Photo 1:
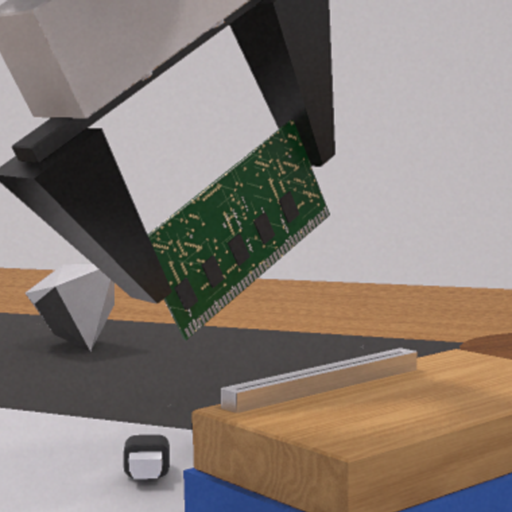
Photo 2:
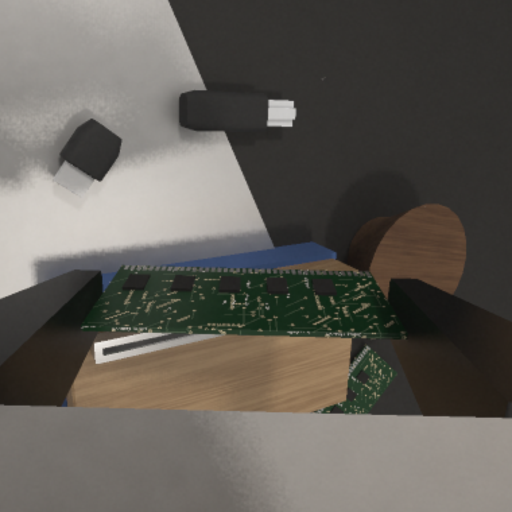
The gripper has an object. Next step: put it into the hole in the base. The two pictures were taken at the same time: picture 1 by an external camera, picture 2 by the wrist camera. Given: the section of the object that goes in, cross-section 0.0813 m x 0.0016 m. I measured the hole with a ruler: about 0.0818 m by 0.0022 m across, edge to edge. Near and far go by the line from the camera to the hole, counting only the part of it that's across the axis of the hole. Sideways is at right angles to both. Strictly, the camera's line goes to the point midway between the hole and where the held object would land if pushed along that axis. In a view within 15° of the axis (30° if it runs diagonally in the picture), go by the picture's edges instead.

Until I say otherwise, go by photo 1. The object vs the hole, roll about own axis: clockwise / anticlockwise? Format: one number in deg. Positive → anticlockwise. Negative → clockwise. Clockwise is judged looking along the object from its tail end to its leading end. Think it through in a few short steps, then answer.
Across its leading end, its midline runs from [188, 337] to [326, 217]
Matched to the hole, that would run from [188, 337] to [326, 217]
So it's rolled about 0°
=> 0
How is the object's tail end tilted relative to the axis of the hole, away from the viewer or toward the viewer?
Toward
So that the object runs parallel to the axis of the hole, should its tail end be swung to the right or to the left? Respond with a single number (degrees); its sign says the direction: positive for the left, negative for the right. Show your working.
Leading end at [259, 275]
30 mm back along its center line: [229, 208]
If it were straight, that would be at [258, 194]
The difference has a component of 27.7 px to the left
At about 2.75 px/mm, that's 27.7 / 2.75 = 10.1 mm
Its tail end leans asin(10.1 / 30) = 20° that way, so its leading end points to the right
=> -20
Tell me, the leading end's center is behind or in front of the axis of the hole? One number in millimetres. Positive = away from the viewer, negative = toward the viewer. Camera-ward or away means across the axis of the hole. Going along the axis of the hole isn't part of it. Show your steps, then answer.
Photo 1: leading end at [259, 275], hole at [324, 369]
Photo 2: leading end at [246, 270], hole at [207, 329]
Let g be the gap along the axis, d the offset away from photo 1's camera, and s the offset to the right in photo 1
s ≈ -23.0 mm
In photo 1 it looks 35.1 mm out along the axis: 0.97 g + 0.23 d + 0.01 s = 35.1
In photo 2 it looks 22.3 mm across the axis (right is positive): 0.99 d + 0.16 s = 22.3
Solving: g = 30.2 mm, d = 26.2 mm
=> 26.2
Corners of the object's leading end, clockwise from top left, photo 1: [187, 336], [324, 217], [327, 218], [190, 337]
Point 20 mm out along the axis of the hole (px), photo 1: [324, 313]
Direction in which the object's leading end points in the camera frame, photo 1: [0.41, 0.77, 0.48]
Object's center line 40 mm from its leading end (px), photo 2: [244, 328]
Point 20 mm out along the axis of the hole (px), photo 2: [229, 351]
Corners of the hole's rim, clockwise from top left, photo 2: [107, 348], [291, 308], [290, 313], [107, 353]
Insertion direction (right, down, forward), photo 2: [-0.47, -0.28, 0.84]
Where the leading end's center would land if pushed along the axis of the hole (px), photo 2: [209, 245]
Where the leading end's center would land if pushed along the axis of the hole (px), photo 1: [261, 353]
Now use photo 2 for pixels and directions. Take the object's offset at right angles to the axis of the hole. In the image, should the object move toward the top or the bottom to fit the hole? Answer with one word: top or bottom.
bottom
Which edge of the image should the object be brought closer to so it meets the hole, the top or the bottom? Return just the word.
bottom
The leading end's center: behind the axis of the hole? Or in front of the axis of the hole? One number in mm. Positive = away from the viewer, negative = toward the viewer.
-24.3
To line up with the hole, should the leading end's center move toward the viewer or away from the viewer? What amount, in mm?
Away, 24.3 mm
